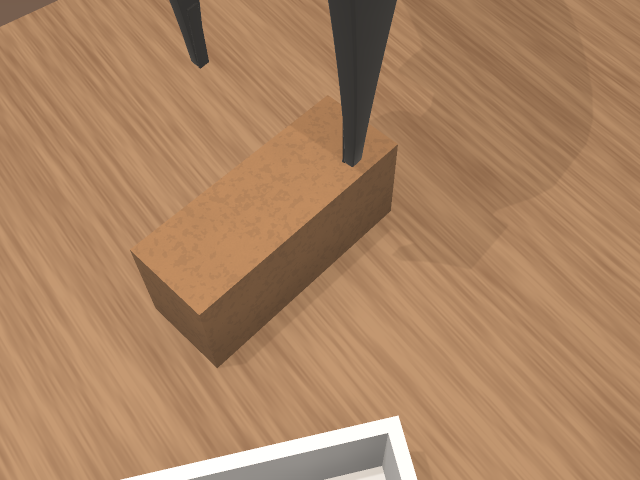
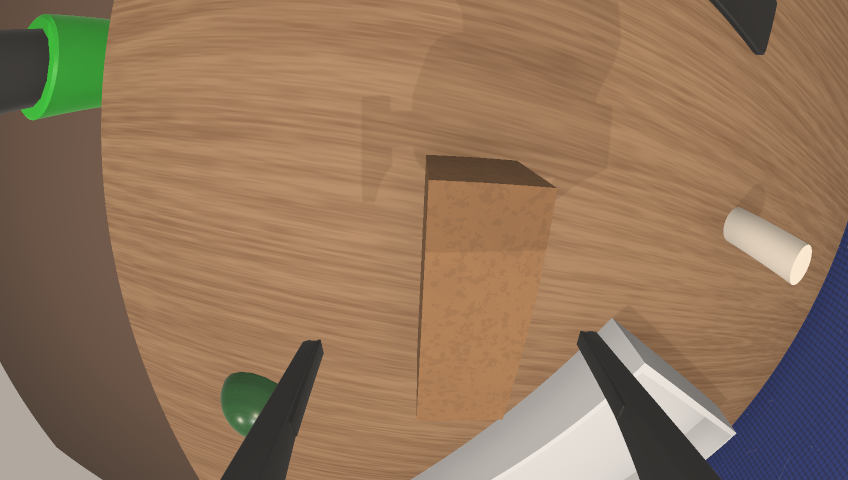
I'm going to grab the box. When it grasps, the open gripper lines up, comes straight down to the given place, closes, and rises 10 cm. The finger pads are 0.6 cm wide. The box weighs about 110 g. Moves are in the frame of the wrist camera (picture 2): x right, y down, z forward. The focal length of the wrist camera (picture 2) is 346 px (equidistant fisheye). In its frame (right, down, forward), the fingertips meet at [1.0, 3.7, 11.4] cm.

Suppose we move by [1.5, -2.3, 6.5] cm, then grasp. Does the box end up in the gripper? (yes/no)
yes
